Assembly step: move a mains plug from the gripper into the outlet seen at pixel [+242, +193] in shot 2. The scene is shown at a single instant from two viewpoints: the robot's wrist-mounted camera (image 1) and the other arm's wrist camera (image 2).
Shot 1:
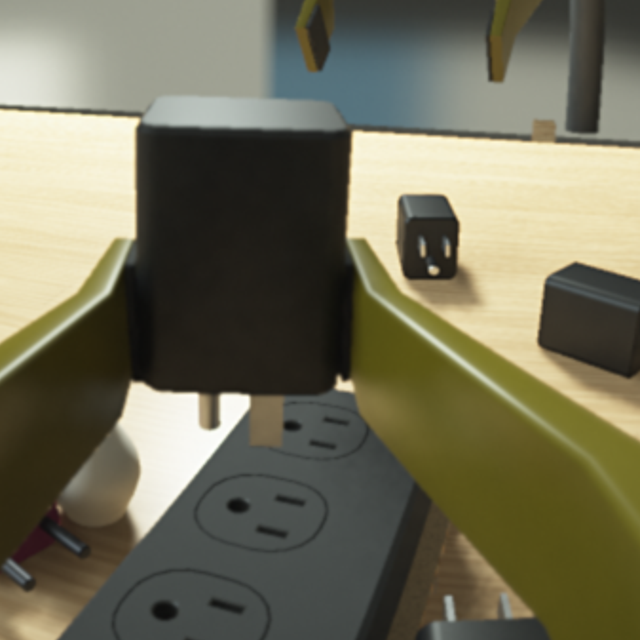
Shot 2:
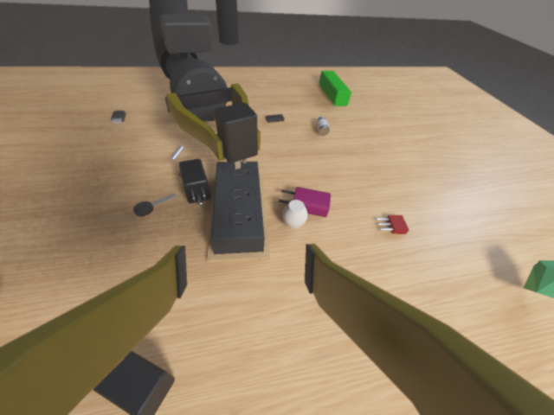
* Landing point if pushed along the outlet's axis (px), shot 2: (240, 185)
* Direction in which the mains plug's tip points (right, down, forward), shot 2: [-0.04, 0.66, 0.75]
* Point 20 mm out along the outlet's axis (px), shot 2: (242, 181)
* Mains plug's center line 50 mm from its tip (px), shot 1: (242, 189)
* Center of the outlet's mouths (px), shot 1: (261, 510)

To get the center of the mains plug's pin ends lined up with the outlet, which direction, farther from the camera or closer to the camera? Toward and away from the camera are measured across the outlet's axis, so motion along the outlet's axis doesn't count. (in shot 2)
Closer

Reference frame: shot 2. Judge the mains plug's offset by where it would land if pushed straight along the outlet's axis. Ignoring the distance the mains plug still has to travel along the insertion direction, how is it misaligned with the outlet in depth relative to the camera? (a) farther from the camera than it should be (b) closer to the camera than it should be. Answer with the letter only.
a
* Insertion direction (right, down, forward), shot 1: [-0.02, 0.98, 0.19]
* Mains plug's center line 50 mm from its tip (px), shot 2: (236, 124)
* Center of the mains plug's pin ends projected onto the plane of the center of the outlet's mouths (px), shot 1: (244, 551)

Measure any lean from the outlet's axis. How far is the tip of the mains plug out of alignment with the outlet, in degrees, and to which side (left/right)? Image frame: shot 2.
1.9 degrees, right
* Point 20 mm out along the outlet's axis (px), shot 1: (259, 443)

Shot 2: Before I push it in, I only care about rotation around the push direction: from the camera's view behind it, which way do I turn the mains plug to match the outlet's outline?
Clockwise

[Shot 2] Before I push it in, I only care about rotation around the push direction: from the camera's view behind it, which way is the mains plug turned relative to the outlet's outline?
Counterclockwise
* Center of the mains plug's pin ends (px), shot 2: (239, 163)
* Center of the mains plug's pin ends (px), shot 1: (239, 427)

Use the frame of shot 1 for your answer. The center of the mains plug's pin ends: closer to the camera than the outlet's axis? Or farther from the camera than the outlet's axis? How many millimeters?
Closer, 14.6 mm

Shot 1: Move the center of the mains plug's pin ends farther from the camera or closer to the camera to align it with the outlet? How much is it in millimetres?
Farther, 14.6 mm
